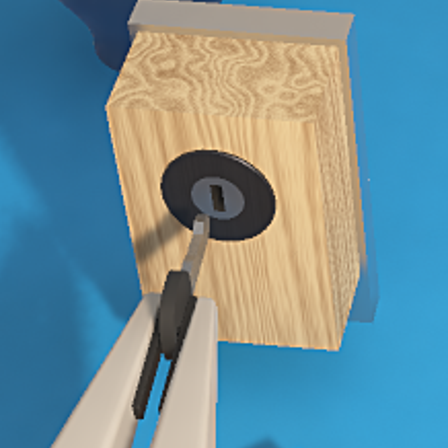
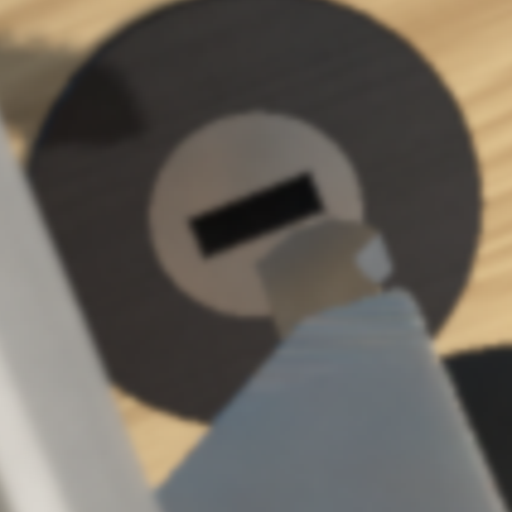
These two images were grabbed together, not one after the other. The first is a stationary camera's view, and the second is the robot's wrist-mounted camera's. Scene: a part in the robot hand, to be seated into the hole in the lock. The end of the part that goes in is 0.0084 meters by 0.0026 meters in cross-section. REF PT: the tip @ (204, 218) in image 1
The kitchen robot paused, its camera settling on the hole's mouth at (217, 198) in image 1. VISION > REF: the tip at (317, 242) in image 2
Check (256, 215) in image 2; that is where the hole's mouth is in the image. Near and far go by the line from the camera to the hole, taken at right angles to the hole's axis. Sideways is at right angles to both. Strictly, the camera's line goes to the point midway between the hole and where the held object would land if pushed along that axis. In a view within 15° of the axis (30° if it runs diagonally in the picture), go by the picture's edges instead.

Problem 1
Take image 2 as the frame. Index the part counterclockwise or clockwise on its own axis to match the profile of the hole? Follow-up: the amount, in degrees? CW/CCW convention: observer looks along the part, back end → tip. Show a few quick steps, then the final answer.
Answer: Across its tip, its midline runs from (299, 249) to (336, 235)
Matched to the hole, that would run from (299, 250) to (336, 235)
So it's rolled about 1° clockwise
Final answer: Counterclockwise, 1 deg
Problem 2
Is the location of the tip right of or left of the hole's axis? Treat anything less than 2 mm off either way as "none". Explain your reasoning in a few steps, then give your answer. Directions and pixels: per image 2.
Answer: Tip at (317, 242), hole at (256, 215)
Gap along the axis ≈ 12.4 mm
Pushed straight in, it lands at (298, 192)
Its miss has a component of 47.2 px right
Scale that way ≈ 14.75 px/mm
Offset = 47.2 / 14.75 = 3.2 mm
Final answer: Right
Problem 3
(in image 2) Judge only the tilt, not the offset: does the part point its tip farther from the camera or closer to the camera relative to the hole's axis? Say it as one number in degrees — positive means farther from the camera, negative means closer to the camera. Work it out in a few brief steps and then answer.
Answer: If it were straight, the part would be seen about 17° from end-on
It's seen about 20° from end-on
Its back end leans 20 - 17 = 3° farther from the camera, so its tip points closer to the camera
Final answer: -3
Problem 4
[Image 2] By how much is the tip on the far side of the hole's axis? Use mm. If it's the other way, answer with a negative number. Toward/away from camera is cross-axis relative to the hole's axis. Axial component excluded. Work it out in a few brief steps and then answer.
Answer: Image 2: tip at (317, 242), hole at (256, 215)
Image 1: tip at (204, 218), hole at (217, 198)
Let g be the gap along the axis, d the offset away from image 2's camera, and s the offset to the right in image 2
s ≈ 3.2 mm
In image 2 it looks 2.9 mm out along the axis: 0.28 g + 0.96 d - 0.03 s = 2.9
In image 1 it looks 6.3 mm out along the axis: 0.68 g - 0.24 d - 0.7 s = 6.3
Solving: g = 12.4 mm, d = -0.5 mm
Final answer: -0.5
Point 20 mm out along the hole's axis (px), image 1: (200, 246)
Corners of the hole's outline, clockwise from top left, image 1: (209, 184), (221, 185), (225, 211), (213, 210)
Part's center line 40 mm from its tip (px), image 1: (175, 319)
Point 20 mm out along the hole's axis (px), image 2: (284, 302)
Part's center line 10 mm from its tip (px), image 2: (340, 295)
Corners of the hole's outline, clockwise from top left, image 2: (185, 218), (310, 169), (327, 211), (203, 261)
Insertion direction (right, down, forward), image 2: [-0.14, -0.24, 0.96]
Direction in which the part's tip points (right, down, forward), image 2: [-0.17, -0.28, 0.94]
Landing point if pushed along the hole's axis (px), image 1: (214, 188)
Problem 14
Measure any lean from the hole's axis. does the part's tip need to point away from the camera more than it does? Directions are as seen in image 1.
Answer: no
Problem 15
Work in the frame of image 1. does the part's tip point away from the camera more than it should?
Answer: yes
